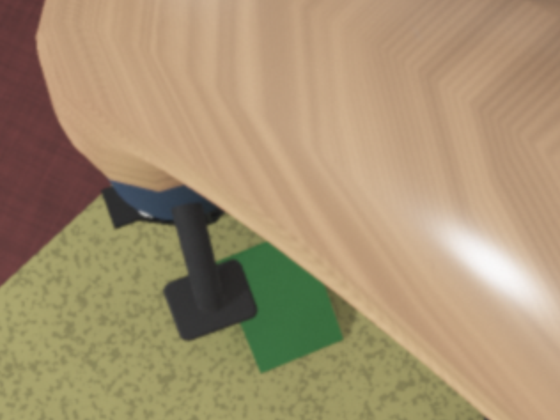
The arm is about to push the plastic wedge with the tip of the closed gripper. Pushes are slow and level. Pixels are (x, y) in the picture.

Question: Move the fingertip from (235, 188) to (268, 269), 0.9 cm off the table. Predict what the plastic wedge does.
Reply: It slides along with almost no turn.
